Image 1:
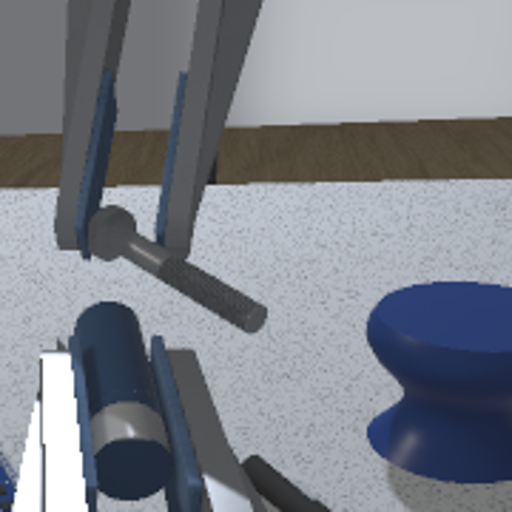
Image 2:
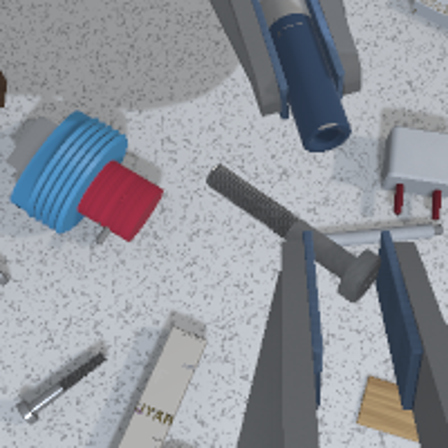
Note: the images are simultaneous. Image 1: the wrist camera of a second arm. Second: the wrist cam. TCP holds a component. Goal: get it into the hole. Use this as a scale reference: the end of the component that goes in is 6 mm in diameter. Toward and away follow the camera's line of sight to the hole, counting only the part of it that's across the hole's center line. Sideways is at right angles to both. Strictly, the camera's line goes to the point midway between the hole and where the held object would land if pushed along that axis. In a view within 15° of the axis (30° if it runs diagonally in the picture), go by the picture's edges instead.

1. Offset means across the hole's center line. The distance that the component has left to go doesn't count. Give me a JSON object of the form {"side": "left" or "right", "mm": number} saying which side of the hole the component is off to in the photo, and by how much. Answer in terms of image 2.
{"side": "left", "mm": 27.2}
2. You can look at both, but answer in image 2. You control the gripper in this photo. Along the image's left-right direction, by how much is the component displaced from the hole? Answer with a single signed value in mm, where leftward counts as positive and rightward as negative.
+27.2 mm
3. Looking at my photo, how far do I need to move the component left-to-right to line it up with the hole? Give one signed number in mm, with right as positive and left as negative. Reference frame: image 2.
+27.2 mm
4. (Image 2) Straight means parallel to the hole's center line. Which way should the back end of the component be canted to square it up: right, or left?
It should be canted left.
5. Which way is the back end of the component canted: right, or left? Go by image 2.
It's canted right.
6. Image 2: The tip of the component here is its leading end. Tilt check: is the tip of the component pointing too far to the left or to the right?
left
